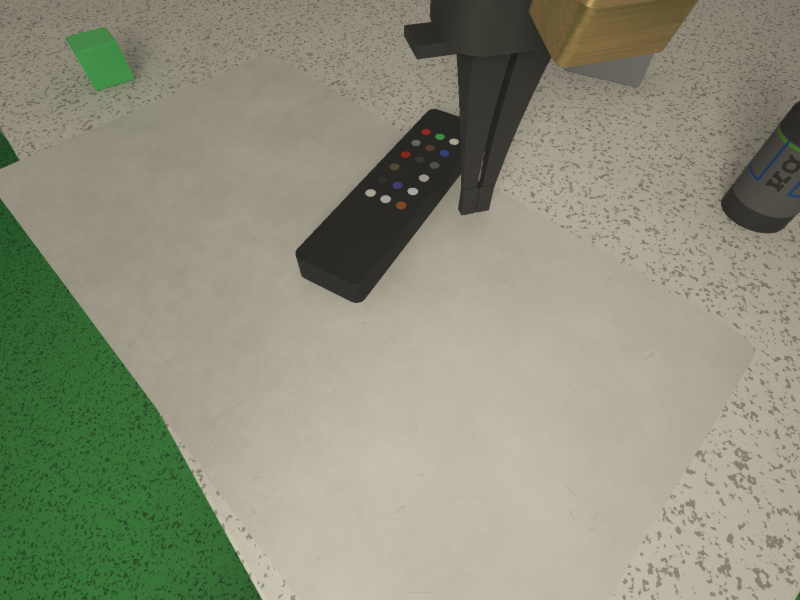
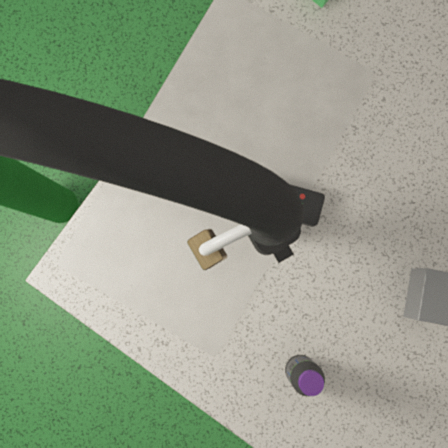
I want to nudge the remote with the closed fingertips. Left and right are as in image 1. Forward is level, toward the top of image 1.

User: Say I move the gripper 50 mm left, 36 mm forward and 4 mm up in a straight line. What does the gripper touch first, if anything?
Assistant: The remote
